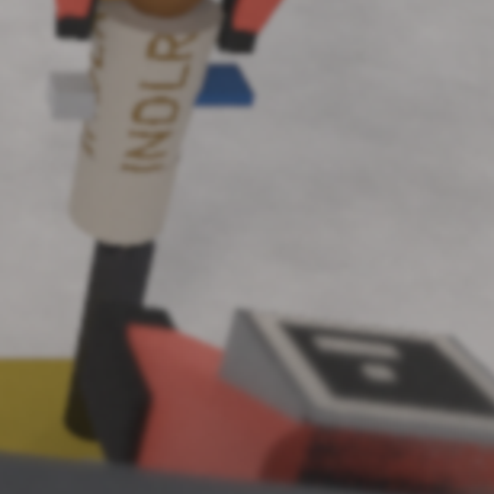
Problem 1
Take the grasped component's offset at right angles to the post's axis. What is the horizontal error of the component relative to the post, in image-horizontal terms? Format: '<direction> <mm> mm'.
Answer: left 3 mm
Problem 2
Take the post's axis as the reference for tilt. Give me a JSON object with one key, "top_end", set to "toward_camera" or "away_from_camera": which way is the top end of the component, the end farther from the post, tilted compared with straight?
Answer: {"top_end": "toward_camera"}
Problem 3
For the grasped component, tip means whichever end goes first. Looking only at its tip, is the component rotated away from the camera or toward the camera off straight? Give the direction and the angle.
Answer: Away from the camera, 3°
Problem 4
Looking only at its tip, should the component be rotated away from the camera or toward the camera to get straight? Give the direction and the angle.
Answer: Toward the camera, 3°
